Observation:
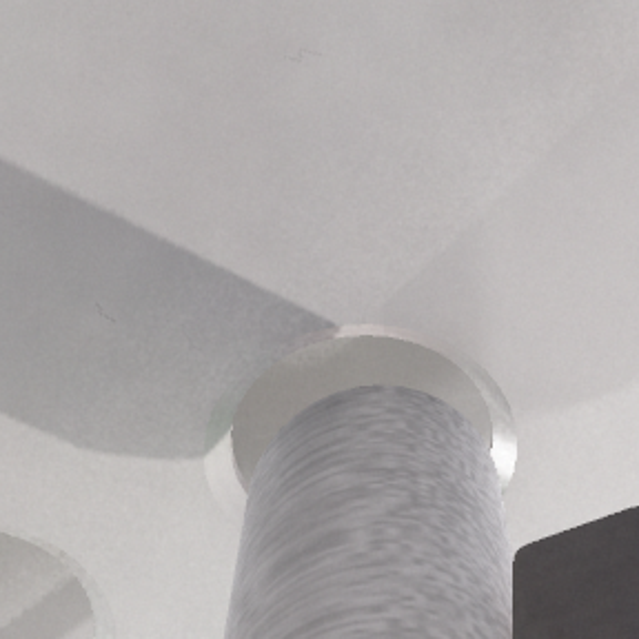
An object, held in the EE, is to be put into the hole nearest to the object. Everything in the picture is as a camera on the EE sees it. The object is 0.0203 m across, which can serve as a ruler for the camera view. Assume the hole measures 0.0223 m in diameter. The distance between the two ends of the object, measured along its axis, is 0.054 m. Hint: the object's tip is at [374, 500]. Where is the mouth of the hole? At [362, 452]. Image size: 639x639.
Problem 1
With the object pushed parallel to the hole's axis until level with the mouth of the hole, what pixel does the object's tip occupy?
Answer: [377, 445]

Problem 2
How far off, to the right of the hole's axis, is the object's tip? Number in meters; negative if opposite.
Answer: 0.0013

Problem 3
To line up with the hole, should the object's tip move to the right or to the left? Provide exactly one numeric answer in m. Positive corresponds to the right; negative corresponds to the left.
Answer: -0.0013

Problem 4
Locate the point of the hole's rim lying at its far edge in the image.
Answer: [356, 554]

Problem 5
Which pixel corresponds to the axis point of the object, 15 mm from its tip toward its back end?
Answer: [375, 598]

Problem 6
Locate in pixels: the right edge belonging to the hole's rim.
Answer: [493, 452]

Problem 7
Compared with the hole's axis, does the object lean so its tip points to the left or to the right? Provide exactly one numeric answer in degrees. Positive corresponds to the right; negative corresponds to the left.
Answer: -1

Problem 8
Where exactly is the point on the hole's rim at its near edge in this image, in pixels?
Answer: [367, 344]

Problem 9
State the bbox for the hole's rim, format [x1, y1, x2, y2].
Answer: [229, 345, 493, 553]

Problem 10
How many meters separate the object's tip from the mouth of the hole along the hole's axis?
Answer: 0.0062 m

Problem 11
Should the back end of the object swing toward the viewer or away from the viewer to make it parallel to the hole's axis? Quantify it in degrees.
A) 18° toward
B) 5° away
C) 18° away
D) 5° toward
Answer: C

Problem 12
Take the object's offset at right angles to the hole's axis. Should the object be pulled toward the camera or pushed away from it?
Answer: pushed

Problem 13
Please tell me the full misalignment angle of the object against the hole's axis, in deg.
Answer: 18°
